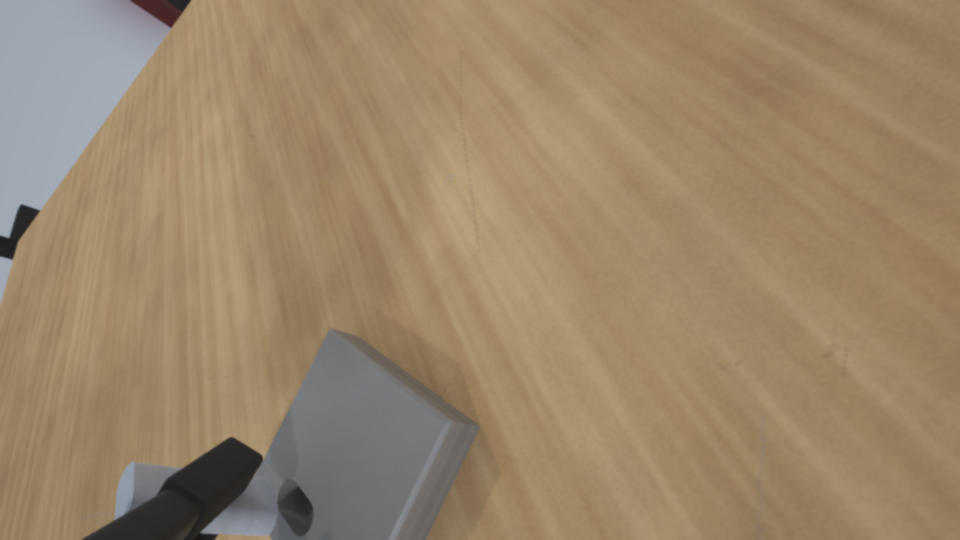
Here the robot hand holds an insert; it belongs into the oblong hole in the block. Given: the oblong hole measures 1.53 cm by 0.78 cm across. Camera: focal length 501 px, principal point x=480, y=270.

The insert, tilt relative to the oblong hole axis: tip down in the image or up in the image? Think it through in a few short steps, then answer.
Tip at x=268, y=506
20 mm back along its center line: x=170, y=497
If it were straight, that would be at x=174, y=507
The difference has a component of 10.1 px up in the image
At about 5.83 px/mm, that's 10.1 / 5.83 = 1.7 mm
Its rear end leans asin(1.7 / 20) = 5° that way, so its tip points down in the image
Final answer: down

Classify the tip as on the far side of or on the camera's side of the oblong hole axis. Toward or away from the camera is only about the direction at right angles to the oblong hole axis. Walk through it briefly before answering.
Tip at x=268, y=506, oblong hole at x=294, y=506
Gap along the axis ≈ 5.8 mm
Pushed straight in, it lands at x=290, y=505
Its miss has a component of 4.3 px away from the camera
Scale that way ≈ 2.71 px/mm
Offset = 4.3 / 2.71 = 1.6 mm
Final answer: far side

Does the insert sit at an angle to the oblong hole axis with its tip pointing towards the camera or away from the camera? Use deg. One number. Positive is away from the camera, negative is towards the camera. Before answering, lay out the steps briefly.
If it were straight, the insert would be seen about 57° from end-on
It's seen about 65° from end-on
Its rear end leans 65 - 57 = 8° away from the camera, so its tip points towards the camera
Final answer: -8

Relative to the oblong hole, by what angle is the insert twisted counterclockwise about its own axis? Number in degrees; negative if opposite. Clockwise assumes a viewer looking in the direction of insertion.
-6

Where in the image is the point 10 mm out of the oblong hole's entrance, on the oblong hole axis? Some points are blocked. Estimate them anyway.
x=254, y=507

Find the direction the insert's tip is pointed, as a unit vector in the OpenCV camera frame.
[0.70, 0.37, 0.61]

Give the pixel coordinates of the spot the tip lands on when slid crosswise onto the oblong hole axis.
x=272, y=507

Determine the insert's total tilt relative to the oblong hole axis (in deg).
10 degrees
